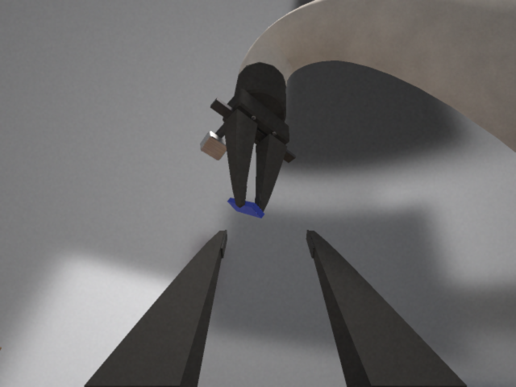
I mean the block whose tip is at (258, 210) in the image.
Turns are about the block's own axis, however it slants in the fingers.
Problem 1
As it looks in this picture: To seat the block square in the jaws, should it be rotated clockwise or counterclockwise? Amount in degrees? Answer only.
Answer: Counterclockwise, 17°
